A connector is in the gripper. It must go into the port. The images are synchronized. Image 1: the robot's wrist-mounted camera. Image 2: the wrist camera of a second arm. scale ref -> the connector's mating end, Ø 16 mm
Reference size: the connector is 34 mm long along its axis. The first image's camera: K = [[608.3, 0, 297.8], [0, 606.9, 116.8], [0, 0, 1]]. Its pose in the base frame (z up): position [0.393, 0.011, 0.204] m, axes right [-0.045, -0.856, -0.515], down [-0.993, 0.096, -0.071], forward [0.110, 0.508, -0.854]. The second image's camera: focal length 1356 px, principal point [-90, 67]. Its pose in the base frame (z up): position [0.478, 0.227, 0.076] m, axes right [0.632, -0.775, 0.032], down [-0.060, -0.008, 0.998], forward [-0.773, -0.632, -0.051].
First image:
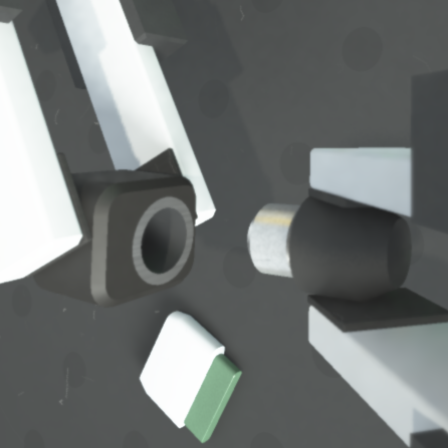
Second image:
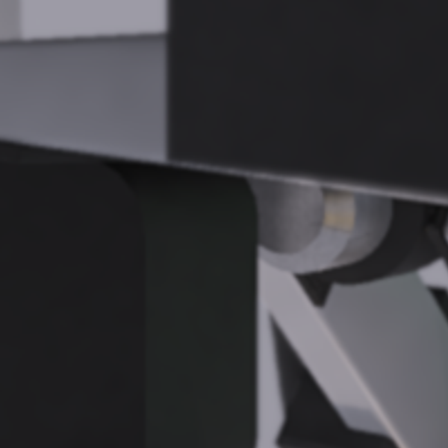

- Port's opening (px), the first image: [164, 240]
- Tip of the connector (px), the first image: [261, 237]
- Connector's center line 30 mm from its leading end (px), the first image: [381, 250]
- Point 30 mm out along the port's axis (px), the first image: [266, 260]
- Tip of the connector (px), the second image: [281, 206]
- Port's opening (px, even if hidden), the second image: [137, 272]
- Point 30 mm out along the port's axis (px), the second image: [274, 244]
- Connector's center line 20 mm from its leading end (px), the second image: [363, 194]
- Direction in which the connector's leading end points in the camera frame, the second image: [-0.71, 0.00, -0.70]
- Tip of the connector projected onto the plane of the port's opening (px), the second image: [167, 224]
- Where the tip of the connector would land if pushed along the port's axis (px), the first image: [179, 222]
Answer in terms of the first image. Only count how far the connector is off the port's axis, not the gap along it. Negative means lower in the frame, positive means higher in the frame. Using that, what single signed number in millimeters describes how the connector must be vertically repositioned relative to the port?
-4.9 mm
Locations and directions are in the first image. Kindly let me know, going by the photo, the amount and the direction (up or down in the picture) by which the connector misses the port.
Up, 4.9 mm
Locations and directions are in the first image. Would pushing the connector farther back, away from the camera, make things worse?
Yes
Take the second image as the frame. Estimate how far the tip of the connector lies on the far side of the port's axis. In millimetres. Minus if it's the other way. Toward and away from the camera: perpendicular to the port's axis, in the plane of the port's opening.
-4.8
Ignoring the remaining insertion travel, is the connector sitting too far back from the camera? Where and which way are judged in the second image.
No.
